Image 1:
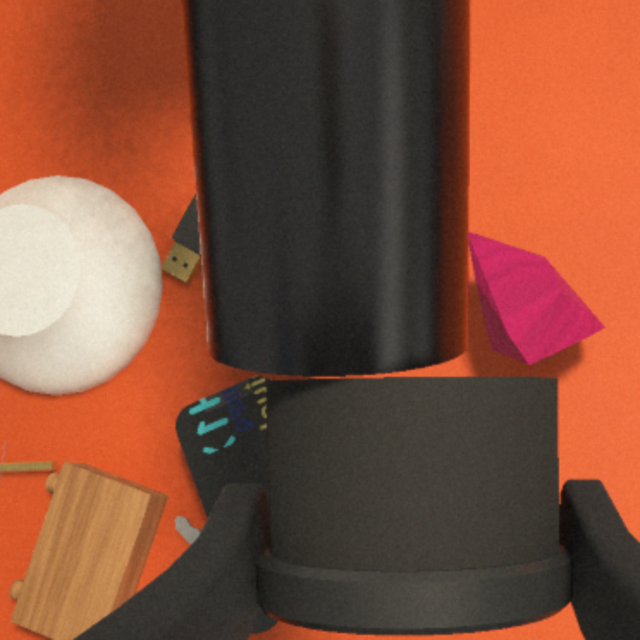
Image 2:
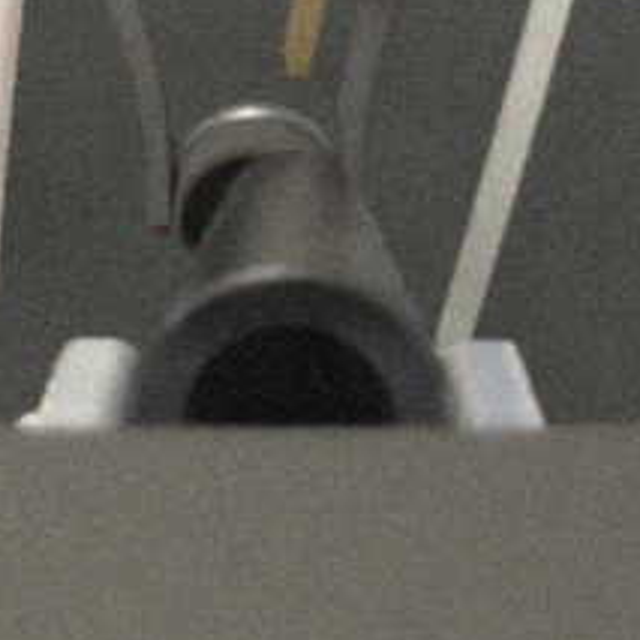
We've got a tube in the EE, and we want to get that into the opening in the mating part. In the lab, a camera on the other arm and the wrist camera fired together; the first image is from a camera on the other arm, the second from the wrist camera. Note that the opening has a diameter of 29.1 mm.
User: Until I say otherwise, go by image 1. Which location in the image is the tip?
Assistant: (339, 346)
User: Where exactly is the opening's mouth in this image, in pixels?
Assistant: (412, 380)
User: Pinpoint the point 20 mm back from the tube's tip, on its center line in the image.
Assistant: (332, 151)
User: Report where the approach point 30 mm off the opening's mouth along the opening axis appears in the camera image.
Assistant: (408, 101)
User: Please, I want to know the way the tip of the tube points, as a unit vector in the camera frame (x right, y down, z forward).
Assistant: [0.00, 0.94, 0.34]
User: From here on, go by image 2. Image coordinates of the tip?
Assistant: (294, 222)
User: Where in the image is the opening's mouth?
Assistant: (253, 226)
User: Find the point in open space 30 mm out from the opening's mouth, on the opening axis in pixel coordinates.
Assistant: (248, 293)
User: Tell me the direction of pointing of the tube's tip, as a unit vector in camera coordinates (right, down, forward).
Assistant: [-0.01, -0.13, 0.99]
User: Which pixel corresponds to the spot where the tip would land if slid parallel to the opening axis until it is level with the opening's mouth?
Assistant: (294, 215)
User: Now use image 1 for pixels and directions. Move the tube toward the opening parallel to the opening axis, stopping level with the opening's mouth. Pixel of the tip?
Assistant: (340, 380)
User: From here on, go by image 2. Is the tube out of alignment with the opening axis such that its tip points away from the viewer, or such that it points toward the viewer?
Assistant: Away
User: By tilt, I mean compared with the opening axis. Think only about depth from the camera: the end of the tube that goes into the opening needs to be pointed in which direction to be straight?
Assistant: Toward the camera
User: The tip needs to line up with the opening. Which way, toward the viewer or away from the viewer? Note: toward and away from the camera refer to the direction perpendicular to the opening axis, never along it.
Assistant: Away
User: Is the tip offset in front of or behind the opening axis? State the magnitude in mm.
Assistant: In front, 2.6 mm
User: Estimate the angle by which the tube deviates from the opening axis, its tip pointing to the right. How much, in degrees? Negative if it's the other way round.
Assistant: 1
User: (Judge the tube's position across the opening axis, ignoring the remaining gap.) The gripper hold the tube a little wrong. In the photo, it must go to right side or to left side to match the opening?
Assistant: Left side
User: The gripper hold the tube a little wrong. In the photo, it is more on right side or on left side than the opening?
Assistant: Right side
